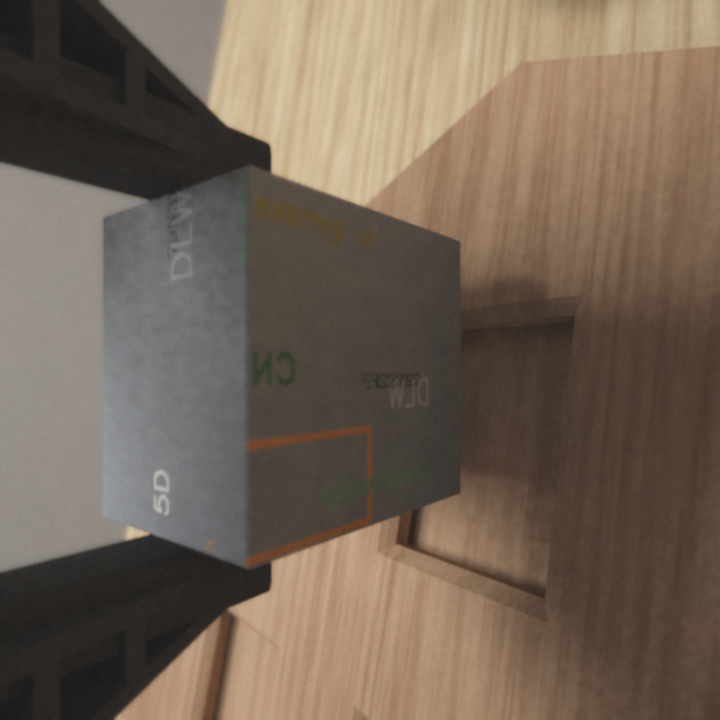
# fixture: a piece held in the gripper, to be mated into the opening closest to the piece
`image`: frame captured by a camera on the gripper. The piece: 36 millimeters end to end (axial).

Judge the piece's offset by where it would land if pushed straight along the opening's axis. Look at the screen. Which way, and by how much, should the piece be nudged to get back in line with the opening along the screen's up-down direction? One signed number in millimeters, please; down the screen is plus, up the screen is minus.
+7.8 mm
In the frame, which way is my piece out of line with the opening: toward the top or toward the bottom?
top
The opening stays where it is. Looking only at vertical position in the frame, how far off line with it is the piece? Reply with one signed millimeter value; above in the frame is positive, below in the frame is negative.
+7.8 mm
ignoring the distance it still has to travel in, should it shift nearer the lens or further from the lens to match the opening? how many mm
nearer the lens, 9.3 mm
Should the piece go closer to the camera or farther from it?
Closer
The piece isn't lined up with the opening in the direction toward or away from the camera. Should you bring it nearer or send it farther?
Nearer
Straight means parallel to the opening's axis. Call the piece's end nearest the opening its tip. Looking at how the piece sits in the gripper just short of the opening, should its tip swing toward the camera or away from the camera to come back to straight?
Its tip should swing 14° toward the camera.
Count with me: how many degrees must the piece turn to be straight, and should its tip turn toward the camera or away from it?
14 degrees, toward the camera.
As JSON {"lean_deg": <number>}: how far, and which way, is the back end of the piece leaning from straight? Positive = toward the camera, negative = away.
{"lean_deg": 14}
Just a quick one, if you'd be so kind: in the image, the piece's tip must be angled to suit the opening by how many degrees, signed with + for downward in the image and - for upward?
+10°
